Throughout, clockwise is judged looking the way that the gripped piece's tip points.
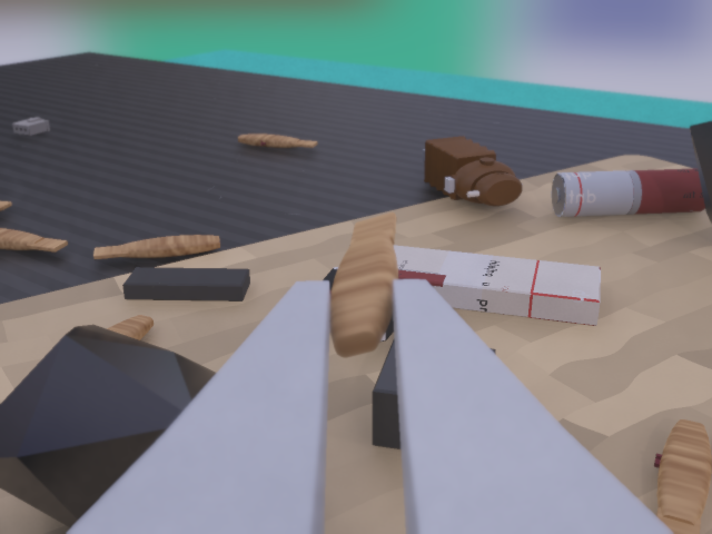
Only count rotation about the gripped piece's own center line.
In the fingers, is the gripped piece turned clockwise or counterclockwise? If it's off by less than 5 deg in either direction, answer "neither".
Counterclockwise
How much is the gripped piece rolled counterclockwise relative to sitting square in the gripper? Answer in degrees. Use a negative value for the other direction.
18
